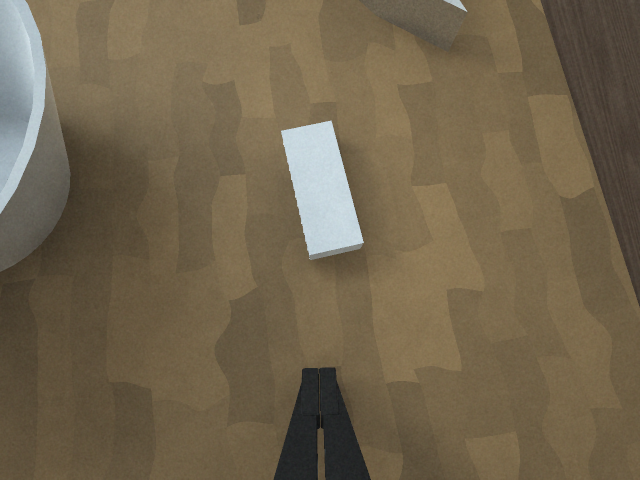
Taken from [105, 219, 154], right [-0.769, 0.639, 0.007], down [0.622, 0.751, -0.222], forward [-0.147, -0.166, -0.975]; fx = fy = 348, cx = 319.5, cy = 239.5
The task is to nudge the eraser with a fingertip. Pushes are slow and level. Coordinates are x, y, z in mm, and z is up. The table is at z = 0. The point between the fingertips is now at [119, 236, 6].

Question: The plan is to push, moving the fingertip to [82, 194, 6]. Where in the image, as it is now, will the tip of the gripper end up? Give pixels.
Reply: [321, 239]

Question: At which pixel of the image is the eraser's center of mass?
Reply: [320, 190]

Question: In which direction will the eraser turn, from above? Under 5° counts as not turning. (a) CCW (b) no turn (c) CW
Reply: b
